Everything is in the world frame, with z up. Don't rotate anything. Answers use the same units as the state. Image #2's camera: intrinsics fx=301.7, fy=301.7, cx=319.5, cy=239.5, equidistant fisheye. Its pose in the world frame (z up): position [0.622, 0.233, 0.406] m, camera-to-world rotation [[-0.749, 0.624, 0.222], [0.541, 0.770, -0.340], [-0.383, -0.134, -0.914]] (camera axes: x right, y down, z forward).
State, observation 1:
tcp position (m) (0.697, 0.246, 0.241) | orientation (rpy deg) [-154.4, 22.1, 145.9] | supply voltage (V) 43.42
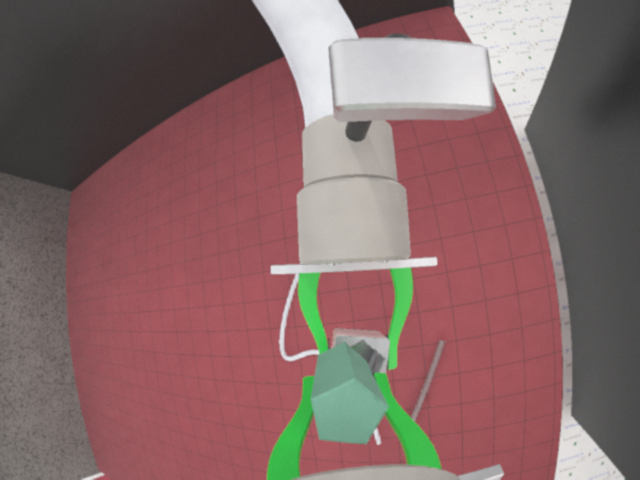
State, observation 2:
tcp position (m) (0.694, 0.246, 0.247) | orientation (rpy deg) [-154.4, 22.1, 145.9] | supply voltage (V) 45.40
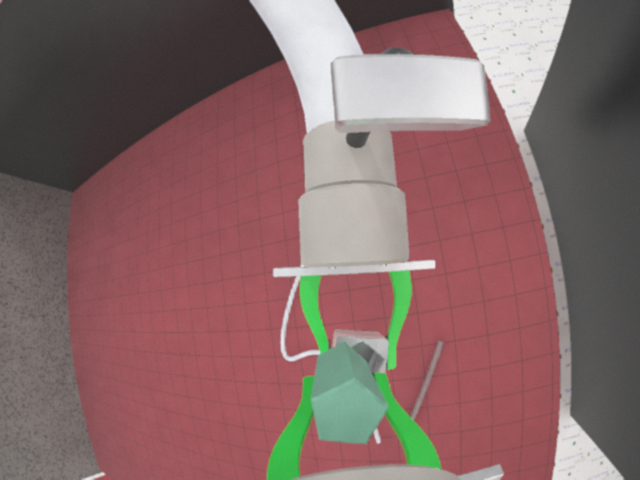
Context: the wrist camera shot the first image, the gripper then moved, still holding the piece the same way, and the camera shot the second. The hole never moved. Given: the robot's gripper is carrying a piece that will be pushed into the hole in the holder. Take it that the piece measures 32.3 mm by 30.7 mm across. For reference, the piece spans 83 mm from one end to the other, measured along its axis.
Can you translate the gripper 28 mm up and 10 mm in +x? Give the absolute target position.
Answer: (0.704, 0.246, 0.275)
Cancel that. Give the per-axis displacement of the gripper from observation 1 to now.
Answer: (-0.003, 0.000, 0.006)
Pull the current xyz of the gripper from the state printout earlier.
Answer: (0.694, 0.246, 0.247)
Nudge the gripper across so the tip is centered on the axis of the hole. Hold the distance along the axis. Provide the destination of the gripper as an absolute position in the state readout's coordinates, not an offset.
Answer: (0.685, 0.256, 0.242)
